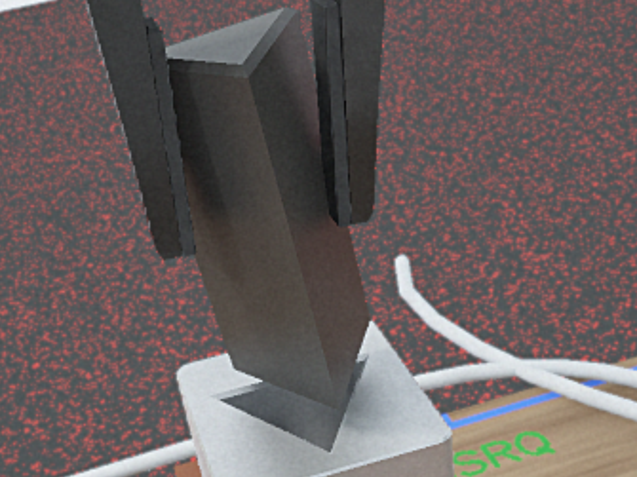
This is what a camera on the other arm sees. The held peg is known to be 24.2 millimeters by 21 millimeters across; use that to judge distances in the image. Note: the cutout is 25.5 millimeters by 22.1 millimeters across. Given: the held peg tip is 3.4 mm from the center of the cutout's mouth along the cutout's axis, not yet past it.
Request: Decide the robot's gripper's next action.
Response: Tilt the held peg's tail end 6° to the right, pivoting on its tip. Shift the held peg 3 mm to the left and 2 mm toward the viewer. Then push it straight in.
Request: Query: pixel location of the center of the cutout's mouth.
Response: (303, 398)
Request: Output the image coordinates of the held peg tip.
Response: (315, 370)
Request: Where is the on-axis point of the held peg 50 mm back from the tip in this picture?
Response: (228, 63)
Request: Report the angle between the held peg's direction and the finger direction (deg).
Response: 9°
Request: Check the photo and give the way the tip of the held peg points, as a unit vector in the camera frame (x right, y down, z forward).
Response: [0.24, 0.76, 0.60]
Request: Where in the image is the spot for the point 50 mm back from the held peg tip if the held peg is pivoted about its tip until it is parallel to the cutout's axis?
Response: (265, 52)
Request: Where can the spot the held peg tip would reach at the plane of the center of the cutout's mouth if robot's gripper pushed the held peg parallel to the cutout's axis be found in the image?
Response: (318, 387)
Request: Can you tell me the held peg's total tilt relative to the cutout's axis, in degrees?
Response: 6°
